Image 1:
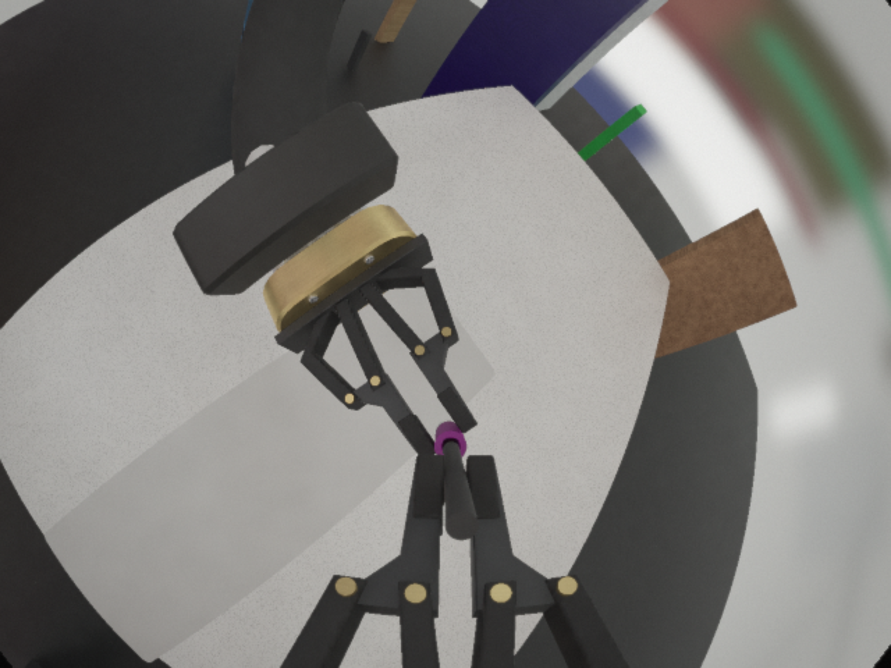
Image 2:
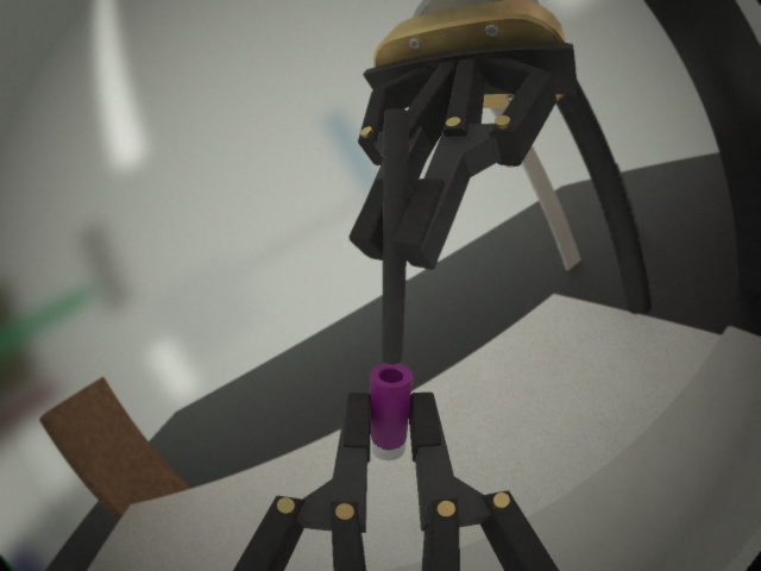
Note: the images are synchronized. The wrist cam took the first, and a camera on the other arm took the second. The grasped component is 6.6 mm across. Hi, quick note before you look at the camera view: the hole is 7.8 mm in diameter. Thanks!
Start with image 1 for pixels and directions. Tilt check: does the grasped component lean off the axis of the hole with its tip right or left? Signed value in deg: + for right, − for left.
0

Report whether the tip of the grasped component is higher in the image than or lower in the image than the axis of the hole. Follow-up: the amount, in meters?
Higher, 0.0001 m
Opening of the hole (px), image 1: x=450, y=446
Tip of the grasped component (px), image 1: x=451, y=449
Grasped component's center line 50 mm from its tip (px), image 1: x=456, y=490
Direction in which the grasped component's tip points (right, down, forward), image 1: [-0.01, 0.14, 0.99]
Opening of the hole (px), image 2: x=391, y=374
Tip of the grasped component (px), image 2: x=391, y=358
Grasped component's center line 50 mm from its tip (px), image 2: x=395, y=192
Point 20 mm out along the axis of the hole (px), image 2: x=393, y=319
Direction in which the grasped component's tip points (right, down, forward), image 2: [-0.01, 0.96, 0.30]
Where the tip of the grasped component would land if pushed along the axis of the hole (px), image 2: x=391, y=374
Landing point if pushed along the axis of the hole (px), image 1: x=450, y=446
